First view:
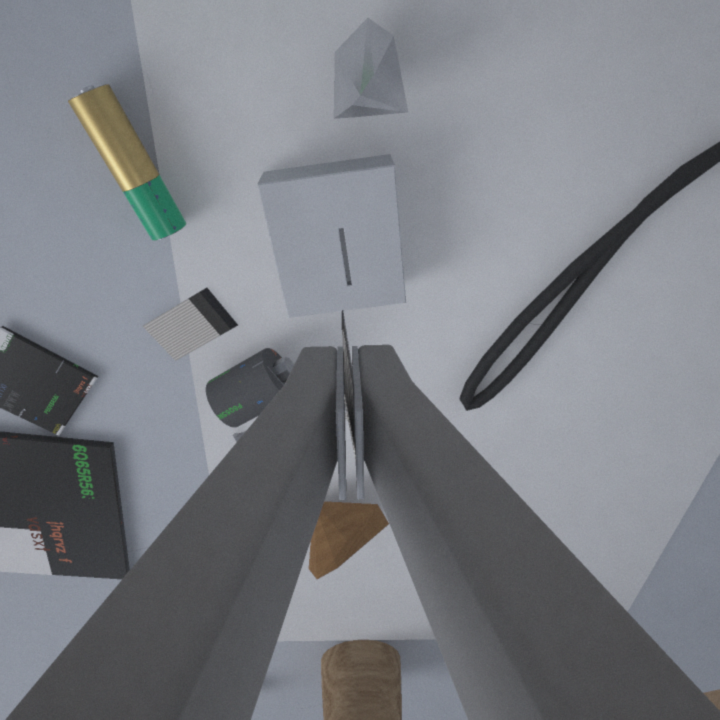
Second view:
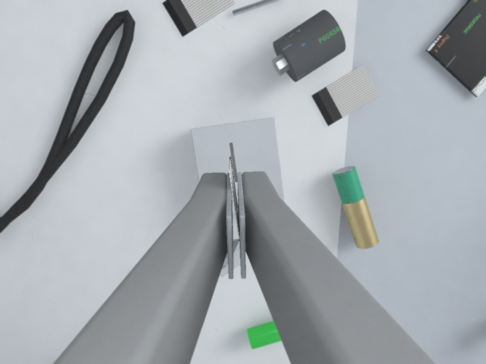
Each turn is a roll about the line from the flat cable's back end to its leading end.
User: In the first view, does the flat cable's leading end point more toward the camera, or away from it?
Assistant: away
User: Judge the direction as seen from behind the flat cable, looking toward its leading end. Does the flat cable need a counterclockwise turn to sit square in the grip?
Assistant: no
